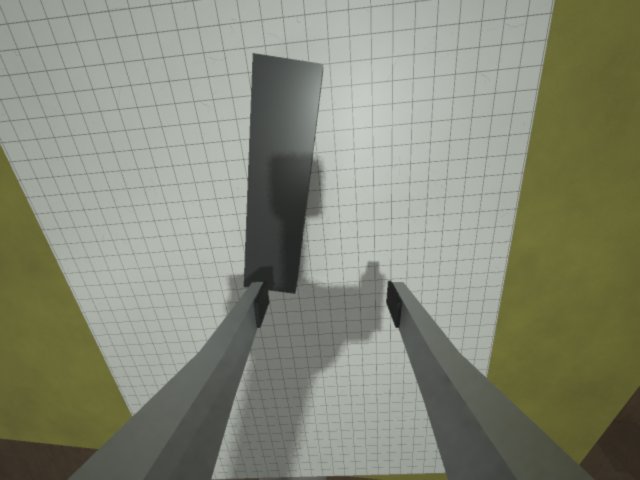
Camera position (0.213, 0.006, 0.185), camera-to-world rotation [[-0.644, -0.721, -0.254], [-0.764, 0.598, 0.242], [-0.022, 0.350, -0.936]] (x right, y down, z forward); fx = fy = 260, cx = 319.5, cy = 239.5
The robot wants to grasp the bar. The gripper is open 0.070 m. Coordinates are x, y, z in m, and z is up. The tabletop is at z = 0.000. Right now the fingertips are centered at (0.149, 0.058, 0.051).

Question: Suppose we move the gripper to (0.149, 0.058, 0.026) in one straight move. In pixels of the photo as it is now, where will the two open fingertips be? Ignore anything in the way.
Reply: (276, 272) and (378, 271)

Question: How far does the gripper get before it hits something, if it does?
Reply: All the way
